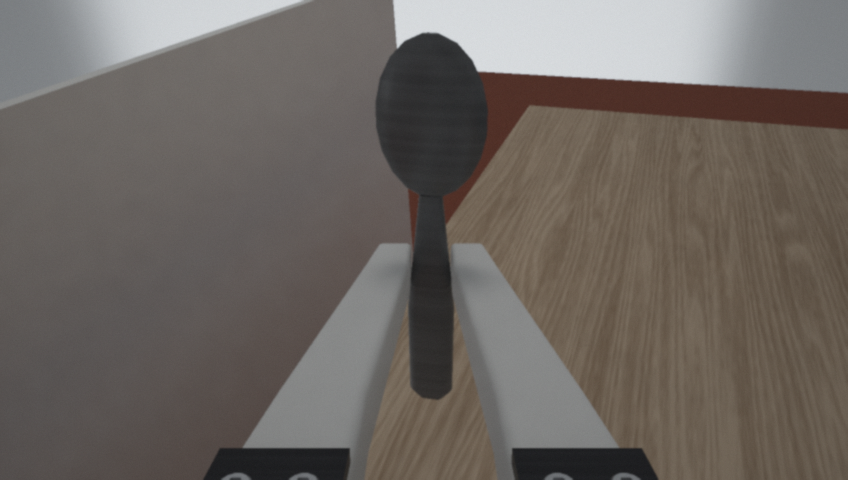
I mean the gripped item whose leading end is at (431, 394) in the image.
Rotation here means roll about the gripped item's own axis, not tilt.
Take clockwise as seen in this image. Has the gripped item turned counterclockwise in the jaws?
no
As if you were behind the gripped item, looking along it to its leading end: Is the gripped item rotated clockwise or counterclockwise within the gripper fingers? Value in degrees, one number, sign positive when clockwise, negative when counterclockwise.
10
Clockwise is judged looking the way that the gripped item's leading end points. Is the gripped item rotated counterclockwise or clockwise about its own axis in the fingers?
clockwise
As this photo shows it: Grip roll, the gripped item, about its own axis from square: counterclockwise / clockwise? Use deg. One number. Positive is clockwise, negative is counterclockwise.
10
